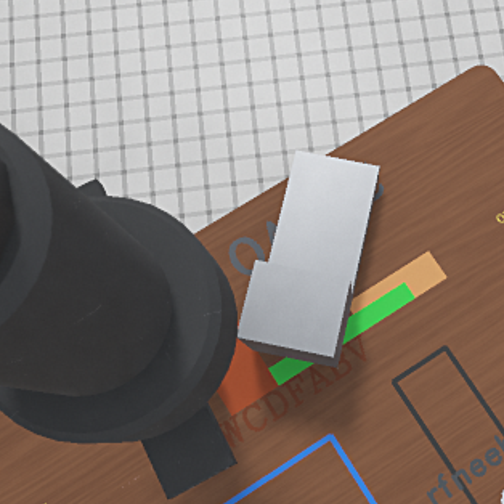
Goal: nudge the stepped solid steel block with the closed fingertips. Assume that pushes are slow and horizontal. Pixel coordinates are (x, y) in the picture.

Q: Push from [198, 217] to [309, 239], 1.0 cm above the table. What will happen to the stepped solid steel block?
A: It slides, and turns clockwise by about 25° (seen from above).
